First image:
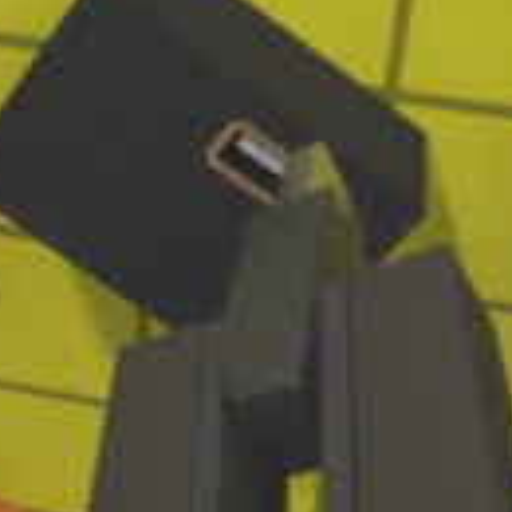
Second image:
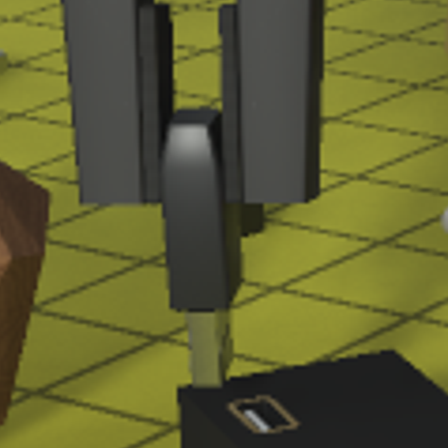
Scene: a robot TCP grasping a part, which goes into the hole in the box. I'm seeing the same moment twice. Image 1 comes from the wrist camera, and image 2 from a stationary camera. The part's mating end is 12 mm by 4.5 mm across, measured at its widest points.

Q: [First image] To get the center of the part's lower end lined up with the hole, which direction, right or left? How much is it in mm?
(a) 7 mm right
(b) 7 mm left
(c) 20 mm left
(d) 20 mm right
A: b

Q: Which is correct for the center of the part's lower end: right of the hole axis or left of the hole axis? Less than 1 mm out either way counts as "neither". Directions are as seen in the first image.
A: right

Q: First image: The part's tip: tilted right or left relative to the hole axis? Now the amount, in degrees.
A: 0°

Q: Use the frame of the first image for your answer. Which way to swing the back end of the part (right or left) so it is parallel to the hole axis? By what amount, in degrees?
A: 0°

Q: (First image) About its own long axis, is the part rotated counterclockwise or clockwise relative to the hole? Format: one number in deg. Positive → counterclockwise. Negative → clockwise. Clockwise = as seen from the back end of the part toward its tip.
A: -27

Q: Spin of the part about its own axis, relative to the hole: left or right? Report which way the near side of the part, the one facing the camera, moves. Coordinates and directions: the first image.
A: right

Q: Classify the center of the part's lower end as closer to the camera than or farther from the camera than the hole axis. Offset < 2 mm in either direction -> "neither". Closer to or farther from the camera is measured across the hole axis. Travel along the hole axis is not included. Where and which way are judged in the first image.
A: closer

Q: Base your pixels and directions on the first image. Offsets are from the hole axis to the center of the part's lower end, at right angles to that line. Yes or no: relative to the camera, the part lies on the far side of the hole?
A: No
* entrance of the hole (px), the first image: (268, 172)
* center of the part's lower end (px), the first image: (326, 190)
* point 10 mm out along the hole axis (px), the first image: (257, 217)
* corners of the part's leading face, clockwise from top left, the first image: (285, 154), (321, 140), (366, 226), (330, 238)
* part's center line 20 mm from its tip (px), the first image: (309, 296)
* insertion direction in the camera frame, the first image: [0.09, -0.43, 0.90]
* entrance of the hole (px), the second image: (262, 415)
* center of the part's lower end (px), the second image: (213, 372)
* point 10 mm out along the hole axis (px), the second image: (258, 352)
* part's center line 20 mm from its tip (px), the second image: (203, 245)
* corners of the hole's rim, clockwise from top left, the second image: (233, 404), (265, 399), (293, 425), (260, 431)
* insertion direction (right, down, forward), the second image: [0.02, 0.93, 0.36]
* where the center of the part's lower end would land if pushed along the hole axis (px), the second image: (216, 411)
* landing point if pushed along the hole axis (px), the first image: (330, 163)
